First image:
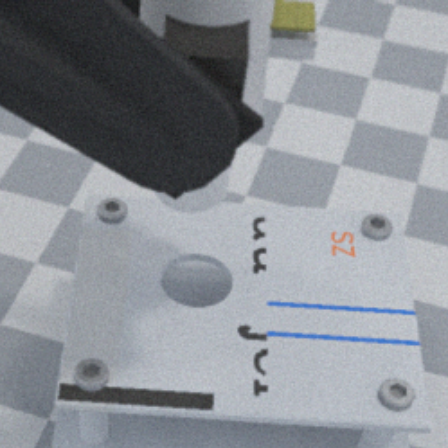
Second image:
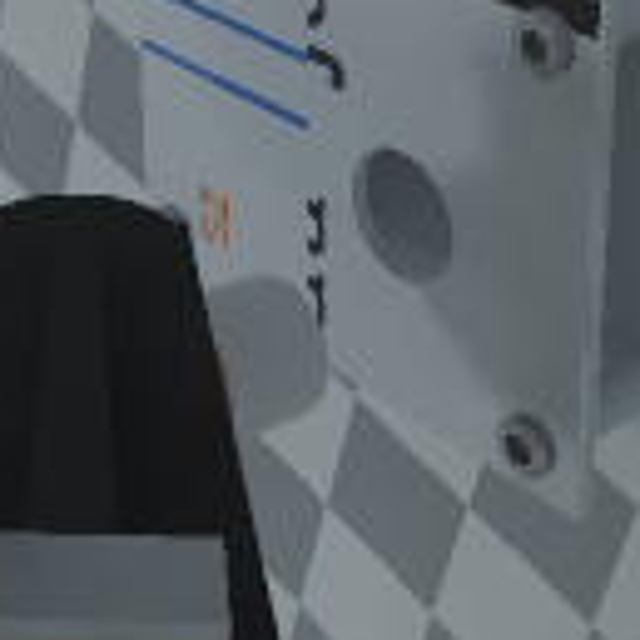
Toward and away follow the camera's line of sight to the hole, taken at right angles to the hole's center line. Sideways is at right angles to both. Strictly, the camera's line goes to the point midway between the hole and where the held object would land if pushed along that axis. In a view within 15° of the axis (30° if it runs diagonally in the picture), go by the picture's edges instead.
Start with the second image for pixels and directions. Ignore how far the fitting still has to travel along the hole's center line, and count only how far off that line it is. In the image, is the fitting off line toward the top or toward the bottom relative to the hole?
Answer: Toward the bottom
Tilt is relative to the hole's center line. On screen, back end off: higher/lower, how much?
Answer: Higher, 4°
